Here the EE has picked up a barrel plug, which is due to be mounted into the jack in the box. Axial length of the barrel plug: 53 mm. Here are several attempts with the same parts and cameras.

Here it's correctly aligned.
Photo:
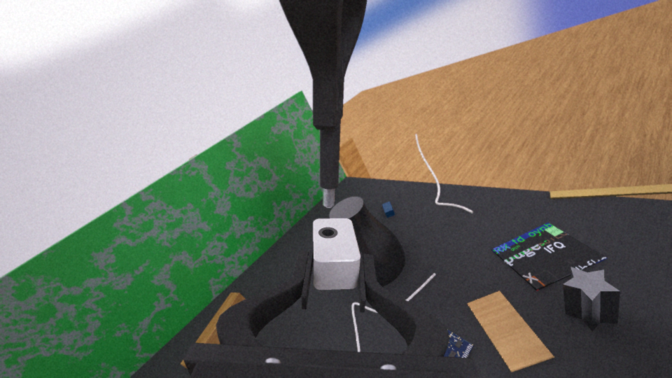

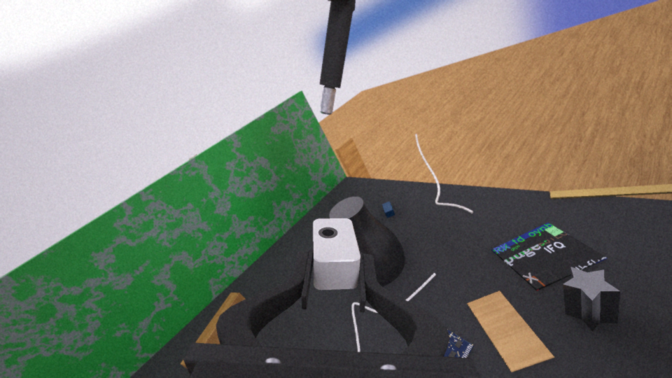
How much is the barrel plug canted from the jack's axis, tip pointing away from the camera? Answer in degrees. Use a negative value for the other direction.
-6

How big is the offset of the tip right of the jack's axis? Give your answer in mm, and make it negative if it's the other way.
-2.0

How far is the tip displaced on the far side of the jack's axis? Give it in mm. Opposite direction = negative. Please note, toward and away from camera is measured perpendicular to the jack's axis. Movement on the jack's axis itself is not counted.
1.7

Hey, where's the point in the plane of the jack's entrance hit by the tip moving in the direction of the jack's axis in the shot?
(324, 230)

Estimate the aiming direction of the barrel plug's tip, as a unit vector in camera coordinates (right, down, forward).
[-0.17, 0.93, 0.34]

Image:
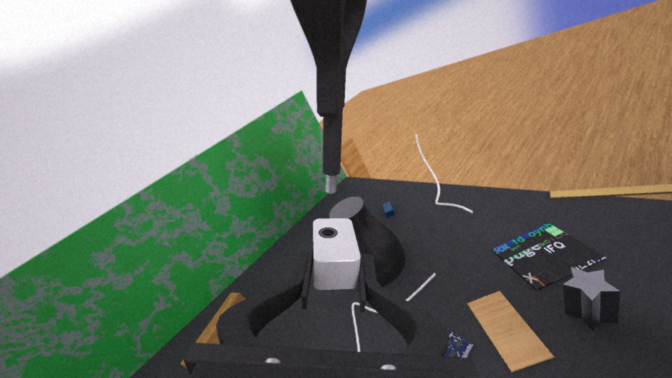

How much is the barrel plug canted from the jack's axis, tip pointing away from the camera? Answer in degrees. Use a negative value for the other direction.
0

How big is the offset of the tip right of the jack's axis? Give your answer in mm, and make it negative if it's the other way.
1.0

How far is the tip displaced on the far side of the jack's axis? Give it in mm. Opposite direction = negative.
8.1

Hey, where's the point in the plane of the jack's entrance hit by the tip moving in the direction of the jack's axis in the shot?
(330, 224)

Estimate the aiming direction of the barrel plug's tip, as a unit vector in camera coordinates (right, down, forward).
[-0.03, 0.90, 0.44]

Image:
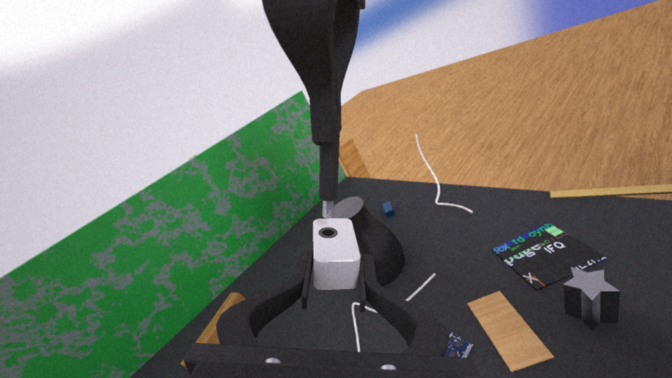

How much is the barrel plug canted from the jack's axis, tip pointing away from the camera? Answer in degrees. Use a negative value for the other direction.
0

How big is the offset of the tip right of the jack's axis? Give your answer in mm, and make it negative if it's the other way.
-0.2

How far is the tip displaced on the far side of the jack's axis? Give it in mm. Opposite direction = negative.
0.0

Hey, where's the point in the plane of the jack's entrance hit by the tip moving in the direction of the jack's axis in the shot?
(327, 232)

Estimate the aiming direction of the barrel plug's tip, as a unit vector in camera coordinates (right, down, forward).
[-0.03, 0.90, 0.44]

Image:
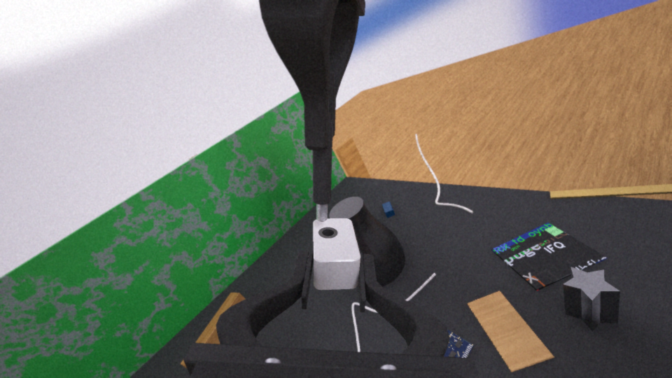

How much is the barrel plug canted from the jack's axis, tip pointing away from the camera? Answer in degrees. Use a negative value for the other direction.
0

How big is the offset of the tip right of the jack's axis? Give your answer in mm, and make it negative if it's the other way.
-3.3

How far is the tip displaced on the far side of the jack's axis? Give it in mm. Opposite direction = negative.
0.7

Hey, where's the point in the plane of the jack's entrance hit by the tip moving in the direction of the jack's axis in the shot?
(321, 231)

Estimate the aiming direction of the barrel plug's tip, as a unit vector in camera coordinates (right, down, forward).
[-0.03, 0.90, 0.44]

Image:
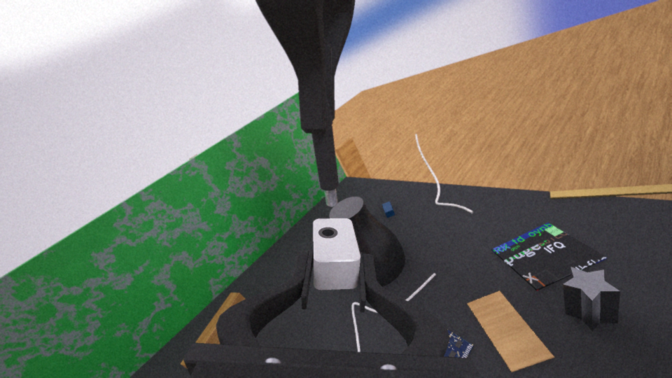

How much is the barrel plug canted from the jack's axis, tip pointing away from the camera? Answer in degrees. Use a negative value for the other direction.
9

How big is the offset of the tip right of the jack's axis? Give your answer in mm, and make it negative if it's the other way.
1.7

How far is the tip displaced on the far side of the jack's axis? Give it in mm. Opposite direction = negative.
-0.3

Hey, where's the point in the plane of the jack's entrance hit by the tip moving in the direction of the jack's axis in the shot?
(331, 233)

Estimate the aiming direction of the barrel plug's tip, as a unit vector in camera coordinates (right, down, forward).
[0.10, 0.82, 0.57]

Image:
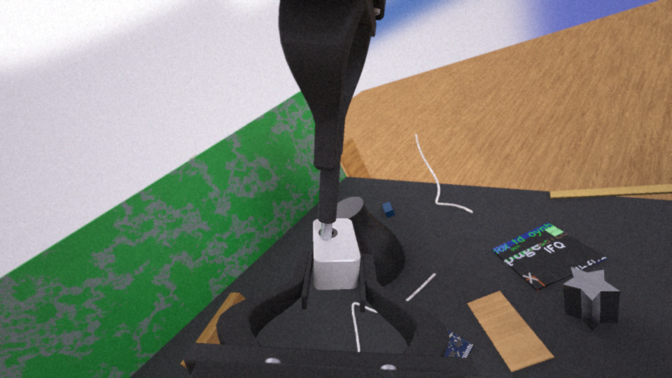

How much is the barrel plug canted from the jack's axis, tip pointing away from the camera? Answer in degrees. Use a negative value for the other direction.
-2

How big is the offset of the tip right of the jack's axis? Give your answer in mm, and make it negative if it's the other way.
-1.0

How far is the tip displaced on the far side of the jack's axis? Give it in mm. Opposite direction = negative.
-5.3

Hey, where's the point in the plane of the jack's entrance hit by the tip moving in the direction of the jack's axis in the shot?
(325, 238)

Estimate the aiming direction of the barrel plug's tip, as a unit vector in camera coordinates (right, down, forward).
[-0.06, 0.91, 0.41]

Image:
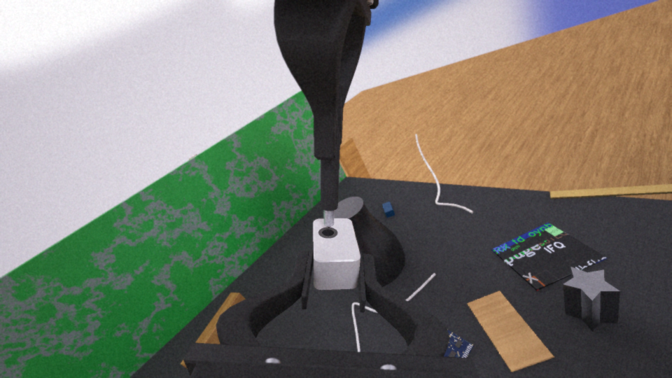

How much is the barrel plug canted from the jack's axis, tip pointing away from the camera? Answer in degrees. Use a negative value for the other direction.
1

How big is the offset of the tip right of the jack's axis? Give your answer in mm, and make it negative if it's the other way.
0.3

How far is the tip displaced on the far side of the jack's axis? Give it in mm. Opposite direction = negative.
2.9

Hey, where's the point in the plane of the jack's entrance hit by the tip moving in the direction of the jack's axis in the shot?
(328, 229)

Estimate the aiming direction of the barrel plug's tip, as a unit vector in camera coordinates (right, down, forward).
[-0.03, 0.89, 0.45]
